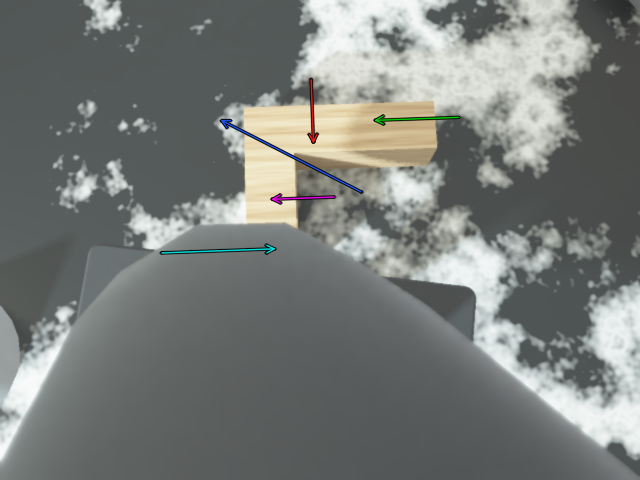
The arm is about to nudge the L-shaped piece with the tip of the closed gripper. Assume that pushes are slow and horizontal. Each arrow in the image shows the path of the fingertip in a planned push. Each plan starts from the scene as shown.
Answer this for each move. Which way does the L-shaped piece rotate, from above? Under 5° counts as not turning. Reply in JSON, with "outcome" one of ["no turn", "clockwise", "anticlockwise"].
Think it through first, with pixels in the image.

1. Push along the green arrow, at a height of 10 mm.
Center of mass: [314, 168]
Path: [459, 117] to [375, 120]
Looking along the push, its line passes 26 mm right of the center of mass.
Pushing on the right turns it counterclockwise.
Answer: {"outcome": "anticlockwise"}

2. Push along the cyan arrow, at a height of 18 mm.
Center of mass: [314, 168]
Path: [161, 252] to [274, 248]
Looking along the push, its line passes 41 mm right of the center of mass.
Pushing on the right turns it counterclockwise.
Answer: {"outcome": "anticlockwise"}
